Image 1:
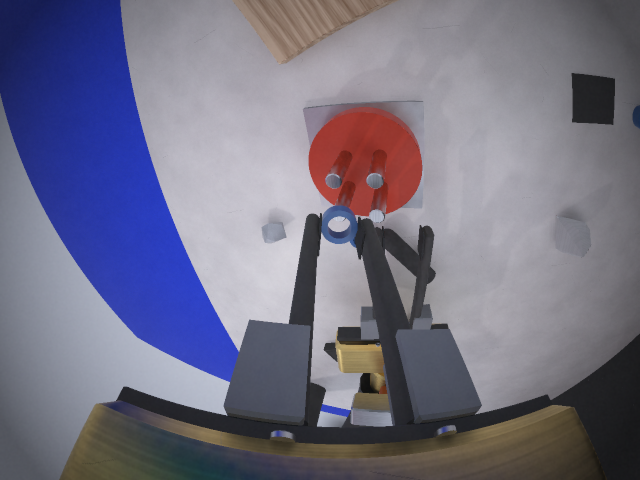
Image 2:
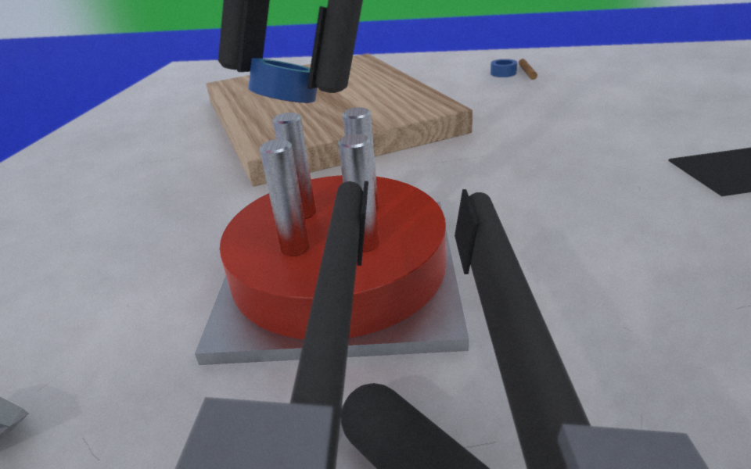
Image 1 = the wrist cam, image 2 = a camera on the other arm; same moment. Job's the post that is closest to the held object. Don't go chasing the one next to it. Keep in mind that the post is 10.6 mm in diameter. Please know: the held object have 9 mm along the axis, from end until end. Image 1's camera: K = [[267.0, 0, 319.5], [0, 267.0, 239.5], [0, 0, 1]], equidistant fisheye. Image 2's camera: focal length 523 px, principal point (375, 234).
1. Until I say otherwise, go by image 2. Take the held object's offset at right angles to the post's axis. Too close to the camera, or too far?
Too far.
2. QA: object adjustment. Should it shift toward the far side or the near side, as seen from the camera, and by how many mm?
Near side, 5 mm
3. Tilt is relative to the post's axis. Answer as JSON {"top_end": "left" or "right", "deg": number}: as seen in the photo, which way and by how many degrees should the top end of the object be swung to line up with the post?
{"top_end": "left", "deg": 18}
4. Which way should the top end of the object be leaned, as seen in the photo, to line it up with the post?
Left
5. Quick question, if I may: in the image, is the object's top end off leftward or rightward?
It is off 18° rightward.
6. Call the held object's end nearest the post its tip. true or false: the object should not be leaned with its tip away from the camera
false
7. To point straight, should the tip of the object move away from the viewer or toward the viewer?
away
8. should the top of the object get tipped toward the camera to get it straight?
yes
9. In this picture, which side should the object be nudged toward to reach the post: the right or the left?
It should be nudged toward the left.
